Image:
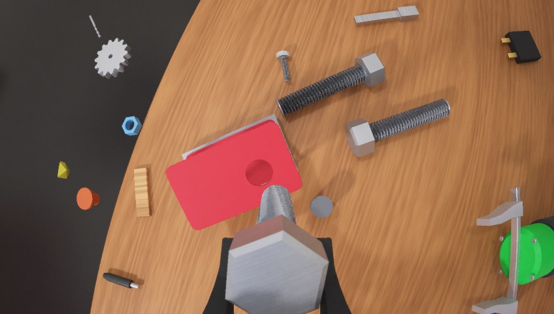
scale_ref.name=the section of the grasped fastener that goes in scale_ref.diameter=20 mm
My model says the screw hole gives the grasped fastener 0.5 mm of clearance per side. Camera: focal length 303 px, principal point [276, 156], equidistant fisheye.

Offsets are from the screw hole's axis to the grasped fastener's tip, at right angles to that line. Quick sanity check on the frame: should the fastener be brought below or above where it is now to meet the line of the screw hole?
Above

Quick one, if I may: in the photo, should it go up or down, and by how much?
Up, 11.4 mm

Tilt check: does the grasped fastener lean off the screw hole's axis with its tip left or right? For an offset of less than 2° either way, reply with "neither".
right

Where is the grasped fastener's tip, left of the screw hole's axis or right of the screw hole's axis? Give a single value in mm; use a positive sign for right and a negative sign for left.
11.5

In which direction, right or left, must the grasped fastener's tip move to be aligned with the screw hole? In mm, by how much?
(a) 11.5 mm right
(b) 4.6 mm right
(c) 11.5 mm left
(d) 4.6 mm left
c

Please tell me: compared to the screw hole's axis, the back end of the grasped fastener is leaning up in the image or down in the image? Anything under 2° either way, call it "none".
up

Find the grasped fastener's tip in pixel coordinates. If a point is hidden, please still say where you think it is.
[276, 198]

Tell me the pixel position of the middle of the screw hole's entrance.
[259, 173]

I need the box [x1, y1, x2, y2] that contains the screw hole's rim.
[245, 159, 273, 186]

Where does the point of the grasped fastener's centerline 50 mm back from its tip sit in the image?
[276, 221]

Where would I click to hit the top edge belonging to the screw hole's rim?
[259, 159]

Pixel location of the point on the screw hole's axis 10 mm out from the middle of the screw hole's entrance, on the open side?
[259, 175]

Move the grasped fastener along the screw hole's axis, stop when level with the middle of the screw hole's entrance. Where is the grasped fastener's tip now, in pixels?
[274, 187]
